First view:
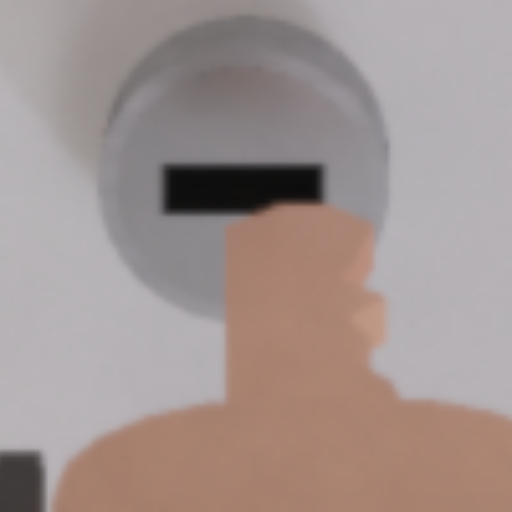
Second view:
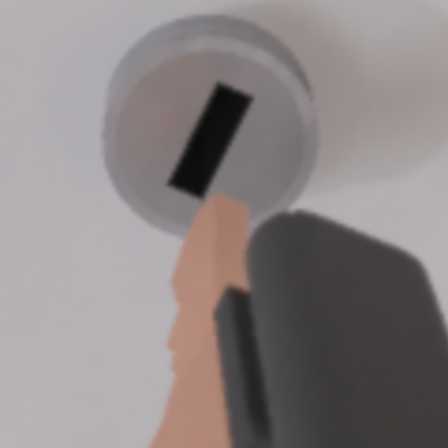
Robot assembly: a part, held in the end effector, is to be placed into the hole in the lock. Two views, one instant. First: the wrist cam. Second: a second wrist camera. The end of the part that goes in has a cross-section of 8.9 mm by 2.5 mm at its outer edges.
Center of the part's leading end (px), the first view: (305, 226)
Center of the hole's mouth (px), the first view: (243, 189)
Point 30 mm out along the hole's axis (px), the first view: (225, 404)
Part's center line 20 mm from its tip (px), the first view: (315, 377)
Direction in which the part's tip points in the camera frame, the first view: [-0.03, -0.46, 0.89]
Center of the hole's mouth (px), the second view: (209, 141)
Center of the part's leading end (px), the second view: (206, 232)
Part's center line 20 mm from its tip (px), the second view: (203, 356)
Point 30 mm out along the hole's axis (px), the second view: (217, 299)
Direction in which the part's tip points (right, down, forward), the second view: [0.06, -0.33, 0.94]
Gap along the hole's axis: 9 mm
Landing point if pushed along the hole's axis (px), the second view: (204, 187)
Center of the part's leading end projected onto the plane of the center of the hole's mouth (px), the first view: (306, 168)

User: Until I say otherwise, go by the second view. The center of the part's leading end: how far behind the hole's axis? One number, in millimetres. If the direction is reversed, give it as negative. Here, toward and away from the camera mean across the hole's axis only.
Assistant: 4

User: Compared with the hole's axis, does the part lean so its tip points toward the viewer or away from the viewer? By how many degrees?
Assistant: Toward, 2°

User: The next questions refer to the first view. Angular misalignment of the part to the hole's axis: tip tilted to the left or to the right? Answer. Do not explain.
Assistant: Left

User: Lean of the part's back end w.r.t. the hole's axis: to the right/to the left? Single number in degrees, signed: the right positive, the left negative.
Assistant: 2
